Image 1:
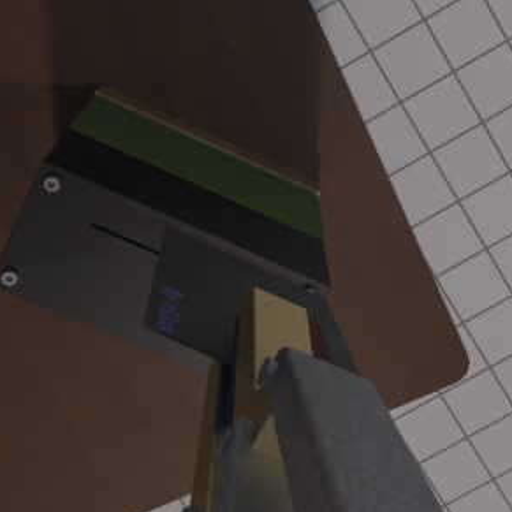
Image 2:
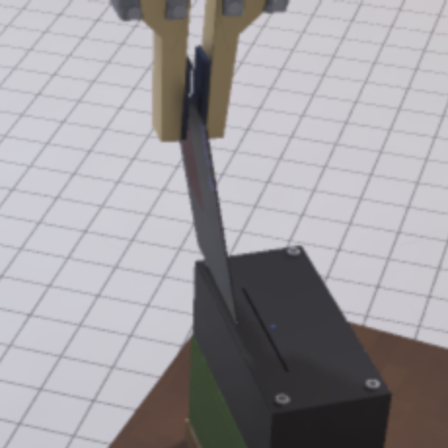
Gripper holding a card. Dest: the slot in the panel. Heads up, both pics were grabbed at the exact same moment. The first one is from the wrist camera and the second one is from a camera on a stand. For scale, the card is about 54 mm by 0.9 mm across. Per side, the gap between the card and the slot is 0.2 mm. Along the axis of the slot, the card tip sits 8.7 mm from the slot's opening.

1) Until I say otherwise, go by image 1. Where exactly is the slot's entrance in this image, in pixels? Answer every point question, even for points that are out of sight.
(170, 258)
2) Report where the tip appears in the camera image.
(245, 262)
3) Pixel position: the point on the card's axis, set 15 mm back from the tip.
(248, 277)
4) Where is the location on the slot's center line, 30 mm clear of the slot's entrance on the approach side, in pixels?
(158, 304)
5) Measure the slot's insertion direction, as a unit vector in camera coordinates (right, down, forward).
[-0.03, -0.19, 0.98]
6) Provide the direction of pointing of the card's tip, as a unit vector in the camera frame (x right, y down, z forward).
[-0.10, -0.03, 0.99]
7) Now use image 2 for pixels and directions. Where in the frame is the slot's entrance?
(264, 328)
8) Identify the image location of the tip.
(217, 283)
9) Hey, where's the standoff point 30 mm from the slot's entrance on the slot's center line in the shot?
(269, 262)
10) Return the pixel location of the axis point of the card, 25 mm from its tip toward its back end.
(208, 231)
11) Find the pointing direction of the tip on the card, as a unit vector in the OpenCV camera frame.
[0.17, 0.70, 0.69]
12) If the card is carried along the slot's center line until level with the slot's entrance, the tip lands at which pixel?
(216, 302)
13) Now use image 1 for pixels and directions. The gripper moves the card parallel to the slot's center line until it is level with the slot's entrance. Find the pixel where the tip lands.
(246, 250)
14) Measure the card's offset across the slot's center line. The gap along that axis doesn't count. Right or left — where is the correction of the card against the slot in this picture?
Left
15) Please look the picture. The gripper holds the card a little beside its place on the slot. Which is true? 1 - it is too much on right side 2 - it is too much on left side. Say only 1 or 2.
1
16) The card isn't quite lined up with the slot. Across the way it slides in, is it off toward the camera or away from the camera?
toward
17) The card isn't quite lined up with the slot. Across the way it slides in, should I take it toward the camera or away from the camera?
away
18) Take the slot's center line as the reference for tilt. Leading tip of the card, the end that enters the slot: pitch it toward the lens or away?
Toward the lens
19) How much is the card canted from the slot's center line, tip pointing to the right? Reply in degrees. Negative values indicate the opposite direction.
-2
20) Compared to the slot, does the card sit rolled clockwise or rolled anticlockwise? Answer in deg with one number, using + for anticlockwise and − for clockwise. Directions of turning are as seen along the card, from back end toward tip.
-1
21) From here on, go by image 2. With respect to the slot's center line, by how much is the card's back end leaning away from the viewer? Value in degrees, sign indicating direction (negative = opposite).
-4
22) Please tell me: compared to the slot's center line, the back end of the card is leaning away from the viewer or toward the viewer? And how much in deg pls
4° toward
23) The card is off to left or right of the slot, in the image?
Left
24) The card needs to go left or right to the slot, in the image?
Right
